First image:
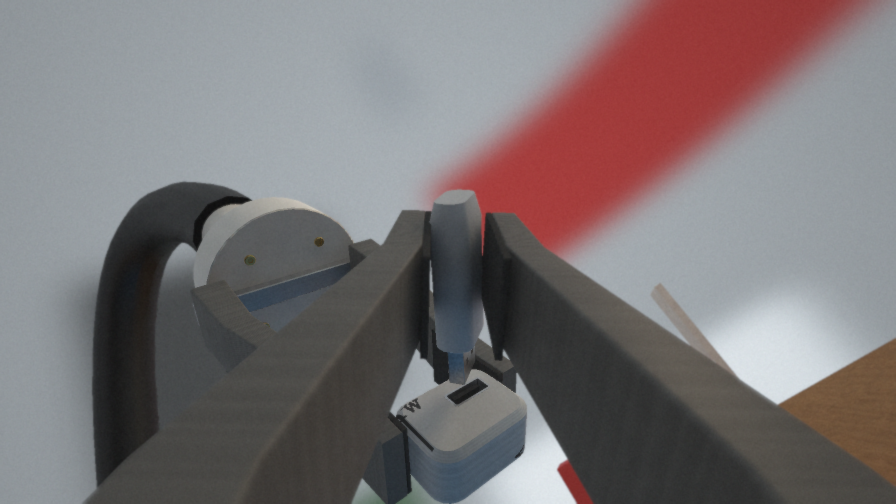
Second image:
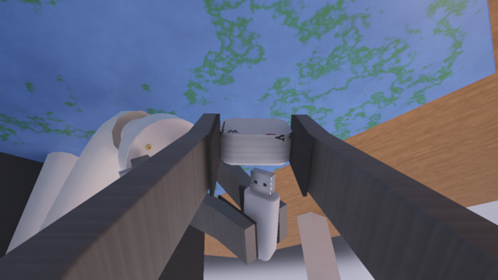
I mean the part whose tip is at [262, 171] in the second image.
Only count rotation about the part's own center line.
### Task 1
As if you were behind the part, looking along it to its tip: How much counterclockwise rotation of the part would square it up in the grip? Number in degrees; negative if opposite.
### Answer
19
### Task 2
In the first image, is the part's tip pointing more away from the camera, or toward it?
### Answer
Away
